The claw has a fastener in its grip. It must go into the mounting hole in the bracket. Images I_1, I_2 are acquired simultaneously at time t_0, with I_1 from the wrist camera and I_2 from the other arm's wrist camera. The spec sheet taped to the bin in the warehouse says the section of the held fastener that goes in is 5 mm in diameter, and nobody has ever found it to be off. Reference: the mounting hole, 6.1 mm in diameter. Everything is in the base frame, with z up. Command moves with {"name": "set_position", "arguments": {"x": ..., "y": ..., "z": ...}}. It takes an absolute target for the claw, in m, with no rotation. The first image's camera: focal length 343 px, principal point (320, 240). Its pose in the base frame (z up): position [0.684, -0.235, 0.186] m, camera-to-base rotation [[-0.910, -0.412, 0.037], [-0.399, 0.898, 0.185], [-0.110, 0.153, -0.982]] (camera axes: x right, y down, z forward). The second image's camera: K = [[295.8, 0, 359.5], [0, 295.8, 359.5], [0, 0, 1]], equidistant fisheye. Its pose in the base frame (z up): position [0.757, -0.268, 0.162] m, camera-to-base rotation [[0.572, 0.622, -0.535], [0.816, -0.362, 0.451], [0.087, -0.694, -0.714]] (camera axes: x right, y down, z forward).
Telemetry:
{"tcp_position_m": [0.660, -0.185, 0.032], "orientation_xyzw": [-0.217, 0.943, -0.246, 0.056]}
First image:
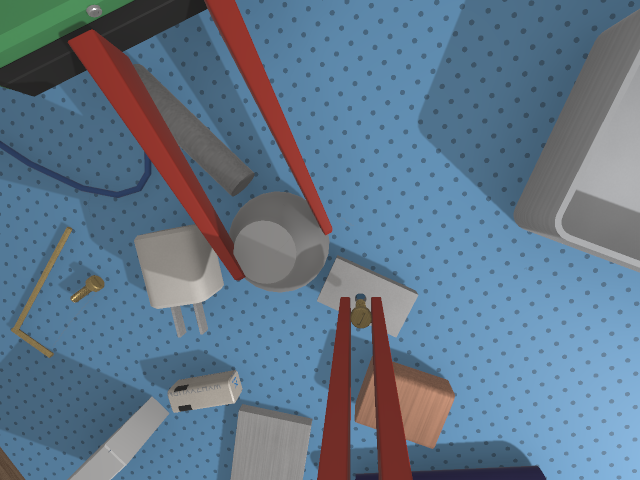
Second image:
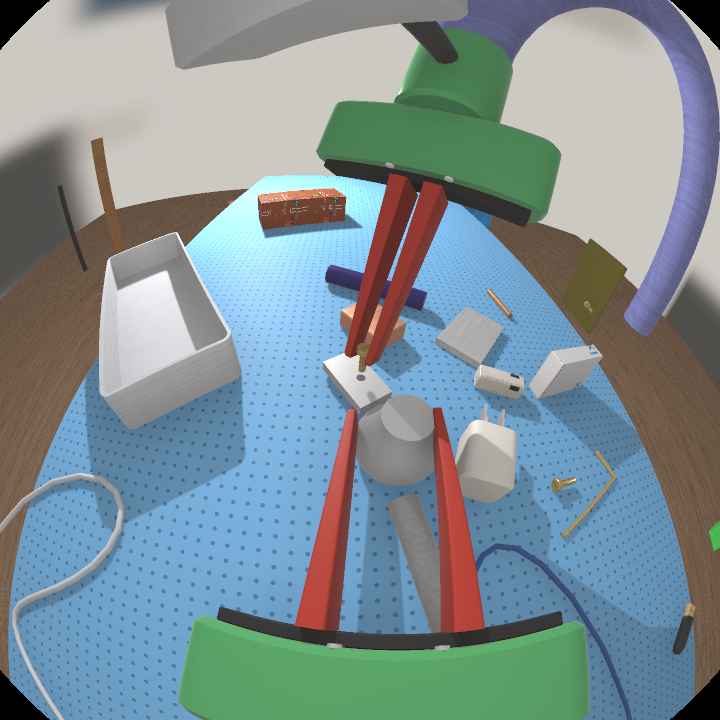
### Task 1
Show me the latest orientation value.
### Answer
[-0.217, 0.943, -0.246, 0.056]
